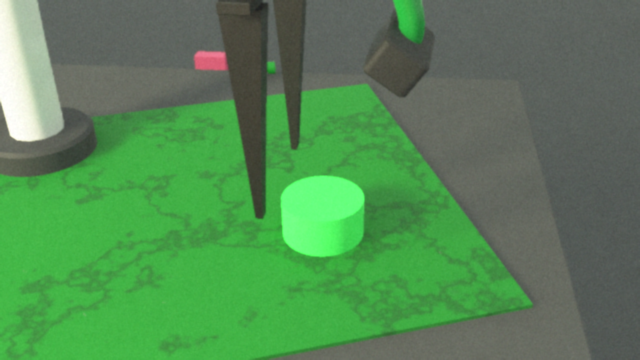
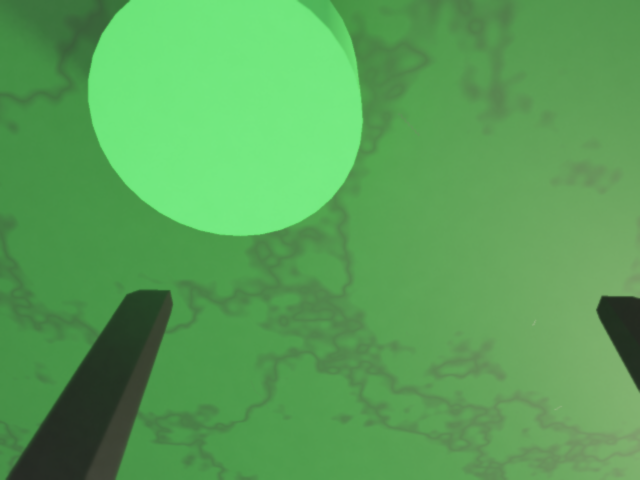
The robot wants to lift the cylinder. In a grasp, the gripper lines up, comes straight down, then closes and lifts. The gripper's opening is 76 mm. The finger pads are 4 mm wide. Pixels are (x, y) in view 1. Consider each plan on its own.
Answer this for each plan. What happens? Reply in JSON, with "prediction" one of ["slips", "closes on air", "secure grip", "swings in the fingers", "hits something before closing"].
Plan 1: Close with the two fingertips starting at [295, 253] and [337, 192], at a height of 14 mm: {"prediction": "secure grip"}
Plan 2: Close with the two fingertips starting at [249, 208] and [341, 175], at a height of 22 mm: {"prediction": "slips"}
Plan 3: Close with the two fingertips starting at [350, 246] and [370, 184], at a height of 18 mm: {"prediction": "slips"}
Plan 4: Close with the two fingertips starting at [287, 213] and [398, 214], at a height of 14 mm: {"prediction": "hits something before closing"}
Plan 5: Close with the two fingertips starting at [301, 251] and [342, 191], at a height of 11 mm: {"prediction": "secure grip"}
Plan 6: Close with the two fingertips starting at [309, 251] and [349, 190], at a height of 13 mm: {"prediction": "secure grip"}
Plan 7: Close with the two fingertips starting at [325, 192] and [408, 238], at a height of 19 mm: {"prediction": "hits something before closing"}
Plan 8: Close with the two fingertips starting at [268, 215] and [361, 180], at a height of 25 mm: {"prediction": "secure grip"}
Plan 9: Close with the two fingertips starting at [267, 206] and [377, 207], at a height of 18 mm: {"prediction": "secure grip"}
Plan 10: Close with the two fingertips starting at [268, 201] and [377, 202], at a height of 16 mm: {"prediction": "secure grip"}
